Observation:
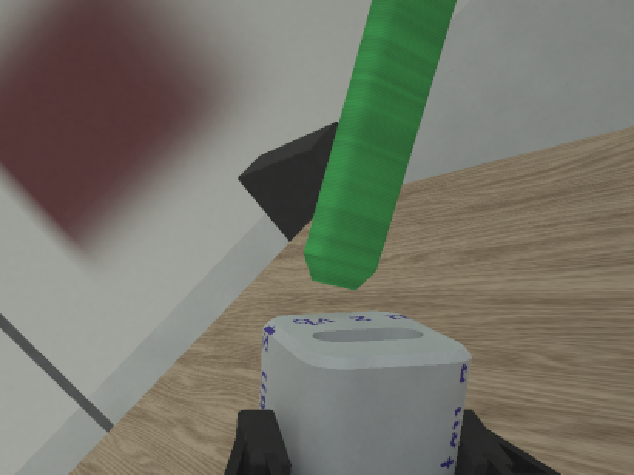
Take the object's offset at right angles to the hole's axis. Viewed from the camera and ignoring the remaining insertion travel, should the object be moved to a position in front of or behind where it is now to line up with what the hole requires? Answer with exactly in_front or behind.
in_front

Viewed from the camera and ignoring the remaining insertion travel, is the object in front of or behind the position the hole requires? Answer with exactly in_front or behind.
behind

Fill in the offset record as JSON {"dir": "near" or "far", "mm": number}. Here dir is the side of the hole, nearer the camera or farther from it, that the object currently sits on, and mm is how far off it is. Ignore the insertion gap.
{"dir": "far", "mm": 3.2}

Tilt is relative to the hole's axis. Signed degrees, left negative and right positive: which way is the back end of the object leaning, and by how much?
+11°

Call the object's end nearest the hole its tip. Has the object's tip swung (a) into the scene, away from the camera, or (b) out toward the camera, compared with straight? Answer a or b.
b

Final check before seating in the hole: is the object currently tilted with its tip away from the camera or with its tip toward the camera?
It is tilted with its tip 10° toward the camera.

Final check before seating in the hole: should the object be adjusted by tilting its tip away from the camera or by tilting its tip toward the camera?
It should be adjusted by tilting its tip 10° away from the camera.

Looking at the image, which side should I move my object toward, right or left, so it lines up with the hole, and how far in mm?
Right, 6.3 mm

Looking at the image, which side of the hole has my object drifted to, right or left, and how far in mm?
Left, 6.3 mm
